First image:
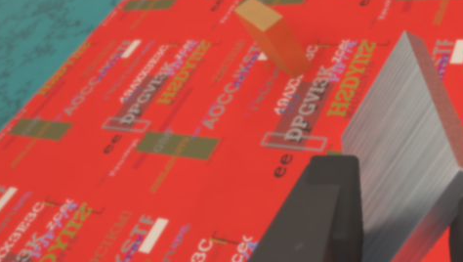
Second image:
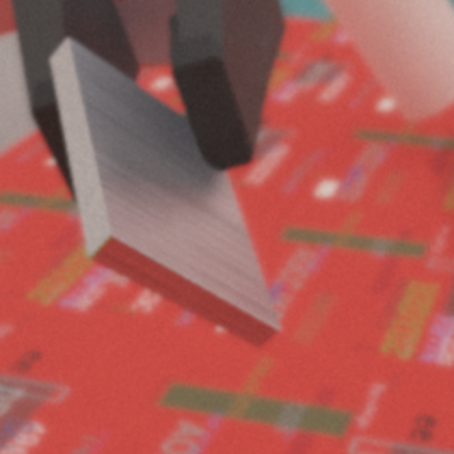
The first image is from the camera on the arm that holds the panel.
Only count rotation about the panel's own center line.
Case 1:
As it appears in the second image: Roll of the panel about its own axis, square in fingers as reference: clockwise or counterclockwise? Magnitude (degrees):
31° counterclockwise
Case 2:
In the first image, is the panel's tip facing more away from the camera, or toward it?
away
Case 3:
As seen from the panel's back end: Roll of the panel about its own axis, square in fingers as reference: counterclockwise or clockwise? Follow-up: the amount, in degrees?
31° clockwise
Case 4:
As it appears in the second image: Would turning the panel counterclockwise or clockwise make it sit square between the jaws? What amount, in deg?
31° clockwise
